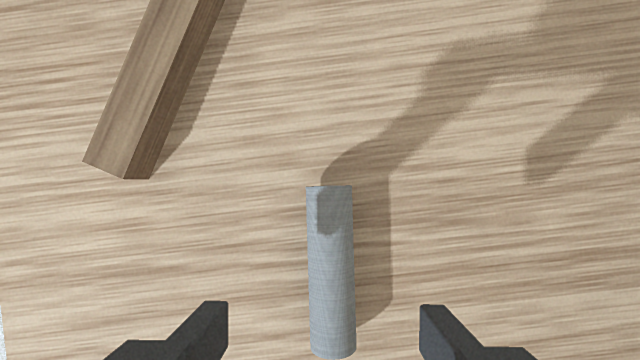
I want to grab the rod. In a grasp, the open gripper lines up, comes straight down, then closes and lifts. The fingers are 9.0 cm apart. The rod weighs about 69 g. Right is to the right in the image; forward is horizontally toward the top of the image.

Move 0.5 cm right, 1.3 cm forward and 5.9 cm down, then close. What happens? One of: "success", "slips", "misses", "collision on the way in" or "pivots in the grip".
success
